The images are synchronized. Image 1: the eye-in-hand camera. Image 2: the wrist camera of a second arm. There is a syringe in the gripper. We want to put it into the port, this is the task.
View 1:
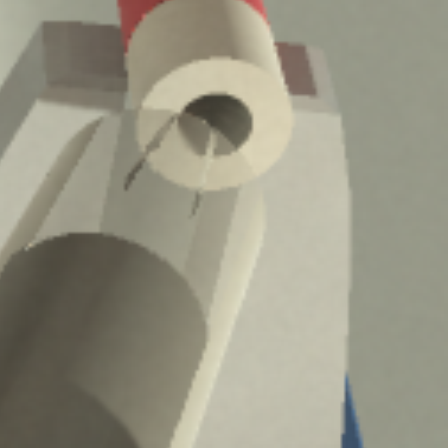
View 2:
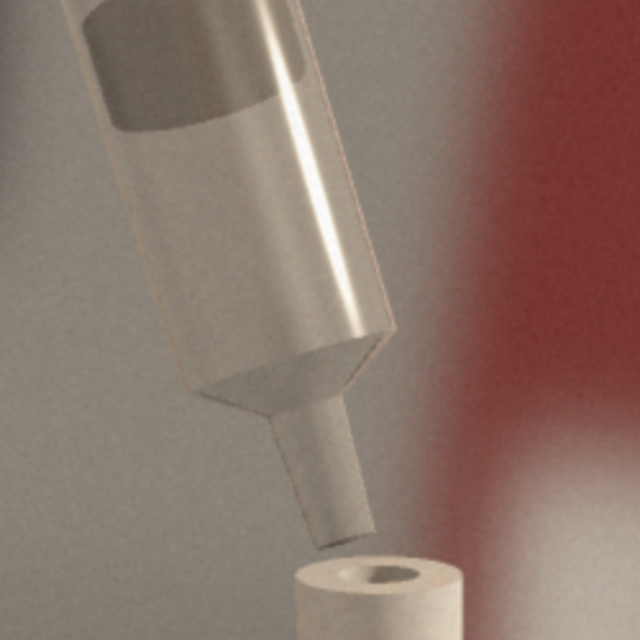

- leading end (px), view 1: [186, 140]
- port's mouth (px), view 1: [214, 125]
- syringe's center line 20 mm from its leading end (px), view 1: [129, 262]
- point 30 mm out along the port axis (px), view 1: [270, 390]
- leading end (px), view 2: [345, 540]
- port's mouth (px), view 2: [379, 573]
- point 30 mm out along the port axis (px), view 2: [378, 98]
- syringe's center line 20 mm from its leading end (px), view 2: [254, 243]
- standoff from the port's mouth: 2 mm
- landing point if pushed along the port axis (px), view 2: [345, 574]
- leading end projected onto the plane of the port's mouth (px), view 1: [183, 123]

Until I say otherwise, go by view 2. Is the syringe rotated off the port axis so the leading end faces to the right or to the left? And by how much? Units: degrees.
right, 17°

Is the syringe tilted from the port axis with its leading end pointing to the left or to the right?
right

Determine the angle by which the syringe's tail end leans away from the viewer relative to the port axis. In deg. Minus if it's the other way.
+7

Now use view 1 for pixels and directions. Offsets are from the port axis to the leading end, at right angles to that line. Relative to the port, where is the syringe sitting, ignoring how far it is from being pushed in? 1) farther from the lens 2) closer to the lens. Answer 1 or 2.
2

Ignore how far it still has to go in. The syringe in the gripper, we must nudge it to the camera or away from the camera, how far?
Away from the camera, 1 mm.

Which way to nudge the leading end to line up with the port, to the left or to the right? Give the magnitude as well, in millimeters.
right, 2 mm

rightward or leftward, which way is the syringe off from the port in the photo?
leftward
